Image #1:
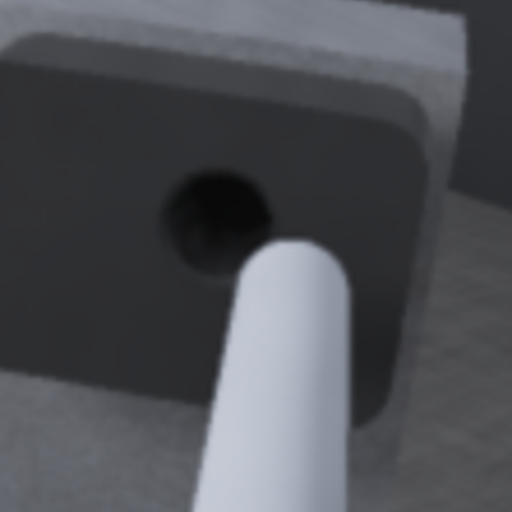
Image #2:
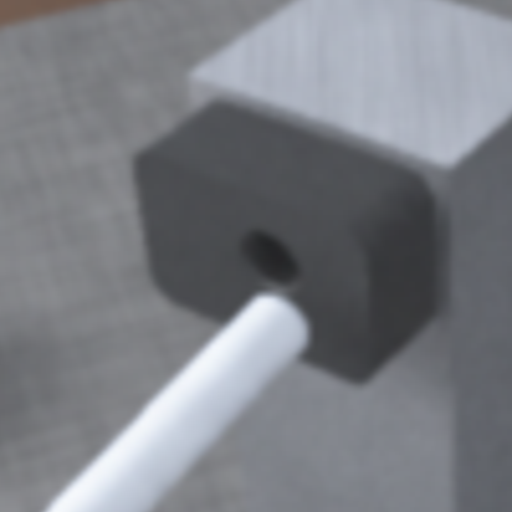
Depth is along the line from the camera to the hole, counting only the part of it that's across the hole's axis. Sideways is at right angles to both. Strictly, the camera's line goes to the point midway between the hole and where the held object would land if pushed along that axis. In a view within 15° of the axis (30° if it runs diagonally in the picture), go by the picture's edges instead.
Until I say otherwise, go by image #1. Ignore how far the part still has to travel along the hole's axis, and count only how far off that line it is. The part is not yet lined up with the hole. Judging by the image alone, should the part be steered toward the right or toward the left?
Toward the left

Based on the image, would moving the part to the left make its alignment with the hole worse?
No

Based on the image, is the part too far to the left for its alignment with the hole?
No

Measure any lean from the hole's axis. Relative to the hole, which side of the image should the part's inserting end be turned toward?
Right
